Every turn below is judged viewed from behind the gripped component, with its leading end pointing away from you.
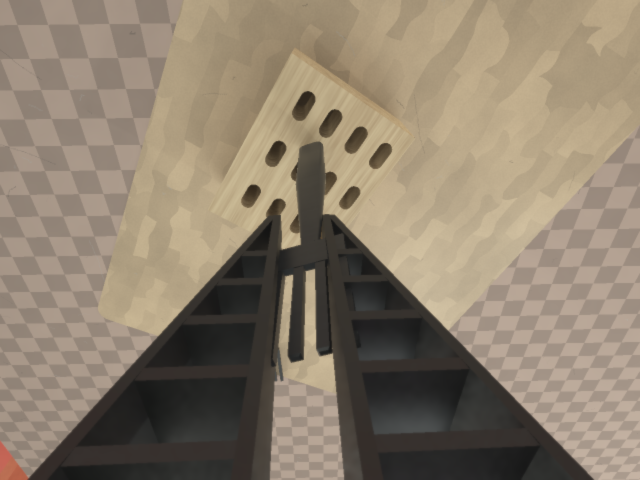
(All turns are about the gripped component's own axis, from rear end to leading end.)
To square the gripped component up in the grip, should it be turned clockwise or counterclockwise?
clockwise
